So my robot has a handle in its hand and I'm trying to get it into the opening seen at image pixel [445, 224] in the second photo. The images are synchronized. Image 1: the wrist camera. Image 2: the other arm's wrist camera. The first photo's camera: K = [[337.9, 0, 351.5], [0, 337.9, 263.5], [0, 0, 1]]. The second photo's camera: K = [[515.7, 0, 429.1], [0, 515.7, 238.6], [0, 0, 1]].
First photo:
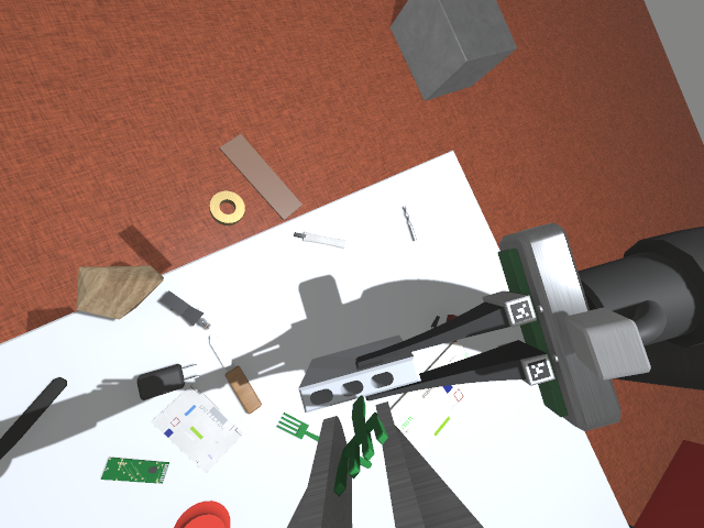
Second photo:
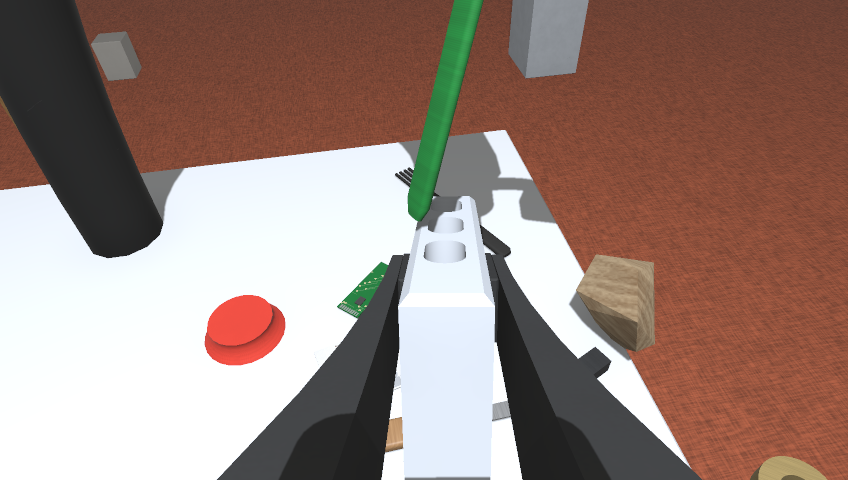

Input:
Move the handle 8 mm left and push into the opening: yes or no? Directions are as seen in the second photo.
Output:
No. That move goes the wrong way. Swing the handle's tail end 14.6° left and 4.4° to the far side, pivoting on its leading end. Roll it 31.5° clockwise, as seen from its tail end. Shift the handle 8 mm right. Then push it straight in.
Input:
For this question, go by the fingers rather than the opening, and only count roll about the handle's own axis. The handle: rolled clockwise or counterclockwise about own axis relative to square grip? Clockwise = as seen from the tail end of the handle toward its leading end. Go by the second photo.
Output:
Counterclockwise
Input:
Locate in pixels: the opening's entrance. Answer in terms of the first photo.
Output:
[351, 388]
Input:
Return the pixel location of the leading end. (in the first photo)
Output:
[358, 400]
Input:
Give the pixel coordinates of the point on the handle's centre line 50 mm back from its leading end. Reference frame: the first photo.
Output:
[358, 410]
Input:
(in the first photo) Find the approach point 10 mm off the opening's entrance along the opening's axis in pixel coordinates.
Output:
[351, 393]
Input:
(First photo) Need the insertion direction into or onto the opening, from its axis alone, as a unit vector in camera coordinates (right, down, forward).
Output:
[0.01, 0.02, 1.00]
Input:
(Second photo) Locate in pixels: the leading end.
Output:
[414, 217]
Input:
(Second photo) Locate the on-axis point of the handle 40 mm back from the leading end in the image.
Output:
[453, 60]
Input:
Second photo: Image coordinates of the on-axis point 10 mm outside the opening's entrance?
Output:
[445, 187]
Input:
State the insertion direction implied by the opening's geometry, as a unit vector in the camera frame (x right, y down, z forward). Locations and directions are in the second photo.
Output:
[0.01, 0.95, 0.30]
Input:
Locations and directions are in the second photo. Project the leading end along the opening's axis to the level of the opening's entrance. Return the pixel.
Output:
[415, 227]
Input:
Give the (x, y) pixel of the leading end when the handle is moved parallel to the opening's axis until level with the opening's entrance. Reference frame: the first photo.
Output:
[358, 399]
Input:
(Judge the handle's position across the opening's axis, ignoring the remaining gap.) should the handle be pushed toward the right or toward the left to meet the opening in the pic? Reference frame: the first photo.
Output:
toward the left
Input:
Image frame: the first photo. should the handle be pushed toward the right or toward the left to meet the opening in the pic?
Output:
toward the left
